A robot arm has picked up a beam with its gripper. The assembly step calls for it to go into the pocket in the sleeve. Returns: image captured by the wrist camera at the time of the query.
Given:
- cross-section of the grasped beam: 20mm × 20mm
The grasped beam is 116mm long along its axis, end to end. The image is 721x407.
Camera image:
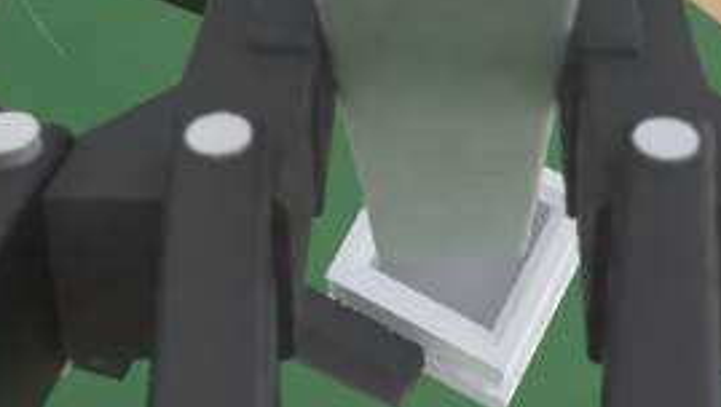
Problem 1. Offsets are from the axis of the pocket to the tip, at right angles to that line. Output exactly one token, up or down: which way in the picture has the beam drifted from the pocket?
up

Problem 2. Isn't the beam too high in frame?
Yes

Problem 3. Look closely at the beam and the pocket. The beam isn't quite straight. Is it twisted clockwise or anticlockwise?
anticlockwise

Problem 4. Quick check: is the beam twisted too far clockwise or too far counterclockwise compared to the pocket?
counterclockwise

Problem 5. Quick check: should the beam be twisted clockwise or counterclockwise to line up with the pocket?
clockwise

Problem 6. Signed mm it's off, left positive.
1.5 mm
